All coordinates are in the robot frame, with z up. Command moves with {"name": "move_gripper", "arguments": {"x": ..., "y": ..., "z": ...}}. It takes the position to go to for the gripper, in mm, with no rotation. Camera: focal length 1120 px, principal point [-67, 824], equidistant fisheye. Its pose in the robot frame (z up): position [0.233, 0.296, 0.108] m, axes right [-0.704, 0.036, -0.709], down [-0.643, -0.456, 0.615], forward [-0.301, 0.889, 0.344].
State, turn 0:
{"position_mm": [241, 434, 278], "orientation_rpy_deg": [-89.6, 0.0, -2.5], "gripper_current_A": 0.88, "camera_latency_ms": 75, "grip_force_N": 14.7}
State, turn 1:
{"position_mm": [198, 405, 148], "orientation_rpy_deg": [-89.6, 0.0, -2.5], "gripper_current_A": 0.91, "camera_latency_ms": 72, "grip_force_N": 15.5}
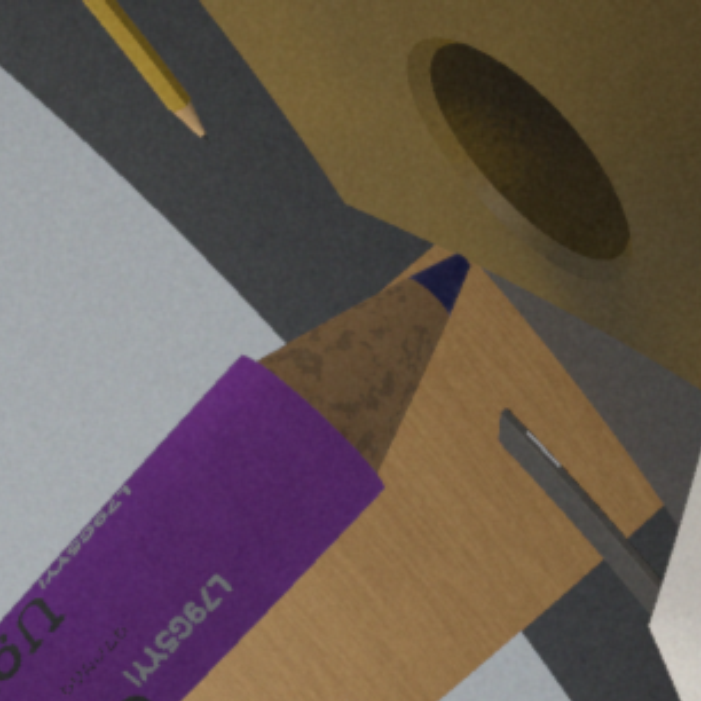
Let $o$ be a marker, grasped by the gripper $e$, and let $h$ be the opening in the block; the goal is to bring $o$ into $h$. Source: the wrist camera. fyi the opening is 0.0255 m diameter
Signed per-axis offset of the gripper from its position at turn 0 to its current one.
[-43, -29, -130]
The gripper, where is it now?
[198, 405, 148]
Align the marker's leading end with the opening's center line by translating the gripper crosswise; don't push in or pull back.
{"name": "move_gripper", "arguments": {"x": 202, "y": 404, "z": 148}}
